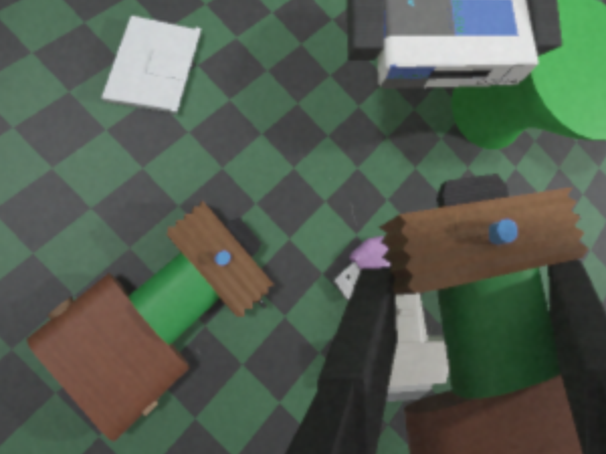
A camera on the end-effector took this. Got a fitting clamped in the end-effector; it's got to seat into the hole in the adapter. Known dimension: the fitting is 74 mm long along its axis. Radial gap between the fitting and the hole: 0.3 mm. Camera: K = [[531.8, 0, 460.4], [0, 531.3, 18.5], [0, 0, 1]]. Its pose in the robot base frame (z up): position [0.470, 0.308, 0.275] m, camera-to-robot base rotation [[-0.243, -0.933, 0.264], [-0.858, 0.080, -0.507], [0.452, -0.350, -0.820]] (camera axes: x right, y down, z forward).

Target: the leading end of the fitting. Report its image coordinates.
(469, 178)

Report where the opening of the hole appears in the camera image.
(459, 74)

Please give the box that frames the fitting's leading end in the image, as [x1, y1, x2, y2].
[441, 173, 497, 184]

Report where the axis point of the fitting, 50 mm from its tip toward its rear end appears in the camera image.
(510, 403)

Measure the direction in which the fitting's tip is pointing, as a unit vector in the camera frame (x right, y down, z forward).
[-0.18, -0.89, 0.41]

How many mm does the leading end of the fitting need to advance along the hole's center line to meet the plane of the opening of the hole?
29.9 mm

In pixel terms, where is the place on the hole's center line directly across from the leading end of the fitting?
(473, 179)

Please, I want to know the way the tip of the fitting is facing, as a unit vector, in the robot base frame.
[0.99, -0.13, -0.11]

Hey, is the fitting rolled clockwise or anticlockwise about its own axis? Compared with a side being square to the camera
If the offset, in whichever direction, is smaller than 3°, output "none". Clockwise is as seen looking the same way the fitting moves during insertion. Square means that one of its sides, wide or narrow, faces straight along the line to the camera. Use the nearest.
Clockwise

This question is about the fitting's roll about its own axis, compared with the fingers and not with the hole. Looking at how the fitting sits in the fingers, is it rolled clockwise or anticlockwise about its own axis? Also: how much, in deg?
Clockwise, 20.3°

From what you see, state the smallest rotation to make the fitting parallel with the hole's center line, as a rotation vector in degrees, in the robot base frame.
[0, -1, -3]

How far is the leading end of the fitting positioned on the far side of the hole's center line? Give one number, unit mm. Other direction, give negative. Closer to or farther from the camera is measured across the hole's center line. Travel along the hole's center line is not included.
-1.9

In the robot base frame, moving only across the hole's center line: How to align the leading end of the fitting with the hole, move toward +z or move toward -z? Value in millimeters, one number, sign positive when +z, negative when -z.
-1.2

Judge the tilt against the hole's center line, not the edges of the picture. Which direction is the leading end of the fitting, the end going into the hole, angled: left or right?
left

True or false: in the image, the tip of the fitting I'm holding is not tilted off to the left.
False

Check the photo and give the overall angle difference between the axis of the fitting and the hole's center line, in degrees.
3.6°
